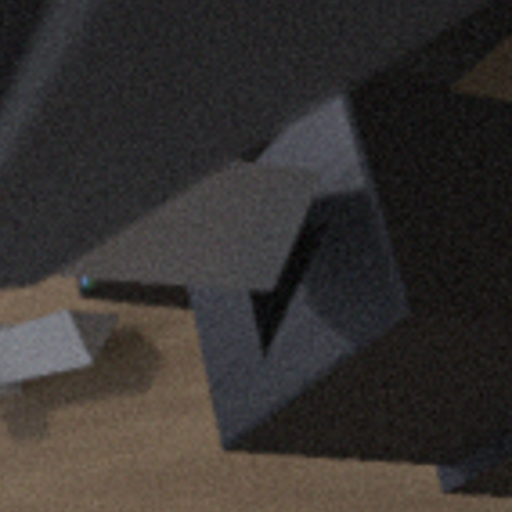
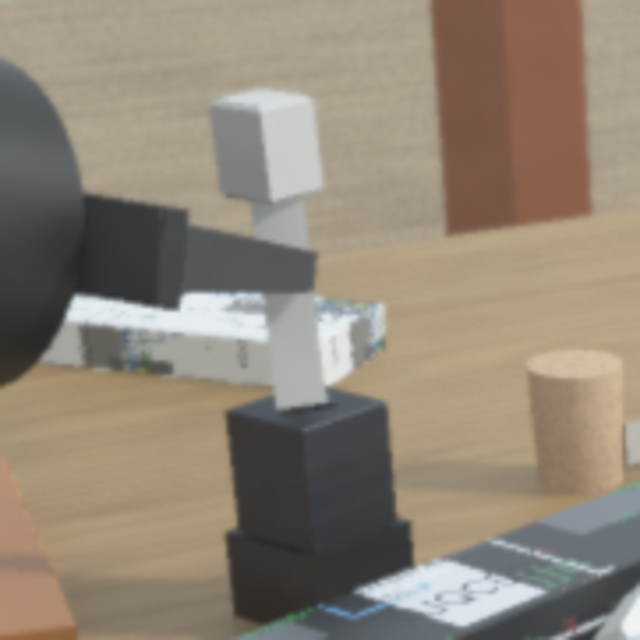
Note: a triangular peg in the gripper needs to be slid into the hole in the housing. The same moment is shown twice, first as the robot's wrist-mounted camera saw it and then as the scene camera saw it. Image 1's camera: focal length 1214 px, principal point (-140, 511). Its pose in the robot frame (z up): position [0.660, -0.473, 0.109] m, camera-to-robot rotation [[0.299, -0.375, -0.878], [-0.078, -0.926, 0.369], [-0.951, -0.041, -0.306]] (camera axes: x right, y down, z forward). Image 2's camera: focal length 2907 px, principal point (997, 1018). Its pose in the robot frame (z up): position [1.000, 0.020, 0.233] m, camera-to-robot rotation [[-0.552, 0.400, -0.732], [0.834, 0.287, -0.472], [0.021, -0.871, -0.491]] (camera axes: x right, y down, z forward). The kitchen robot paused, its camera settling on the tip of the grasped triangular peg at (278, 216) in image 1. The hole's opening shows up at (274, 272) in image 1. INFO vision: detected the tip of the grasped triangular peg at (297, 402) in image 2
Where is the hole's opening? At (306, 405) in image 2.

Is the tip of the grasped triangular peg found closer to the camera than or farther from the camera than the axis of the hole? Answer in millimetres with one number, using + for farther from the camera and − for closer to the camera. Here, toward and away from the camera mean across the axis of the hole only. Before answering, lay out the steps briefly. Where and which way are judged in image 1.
Image 1: tip at (278, 216), hole at (274, 272)
Image 2: tip at (297, 402), hole at (306, 405)
Let g be the gap along the axis, d the offset away from image 1's camera, and s the offset downward in image 1
s ≈ -4.5 mm
In image 1 it looks 0.5 mm out along the axis: 0.82 g + 0.58 d + 0.01 s = 0.5
In image 2 it looks -1.6 mm across the axis (right is positive): 1.0 d - 0.09 s = -1.6
Solving: g = 2.1 mm, d = -2.0 mm
Answer: -2.0
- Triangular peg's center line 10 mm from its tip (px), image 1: (172, 206)
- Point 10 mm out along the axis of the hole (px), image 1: (171, 260)
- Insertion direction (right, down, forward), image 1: [0.95, 0.04, 0.31]
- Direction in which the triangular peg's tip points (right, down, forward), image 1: [0.95, 0.00, 0.31]
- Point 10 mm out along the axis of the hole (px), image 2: (301, 357)
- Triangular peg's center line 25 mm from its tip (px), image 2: (282, 279)
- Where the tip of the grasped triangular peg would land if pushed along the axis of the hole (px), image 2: (299, 412)
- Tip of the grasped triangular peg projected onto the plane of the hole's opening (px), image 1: (300, 219)
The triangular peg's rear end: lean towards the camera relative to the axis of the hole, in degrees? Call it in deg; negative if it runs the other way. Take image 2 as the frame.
-2
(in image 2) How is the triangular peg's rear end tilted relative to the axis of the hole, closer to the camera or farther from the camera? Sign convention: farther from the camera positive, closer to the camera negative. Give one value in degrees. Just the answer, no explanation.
2
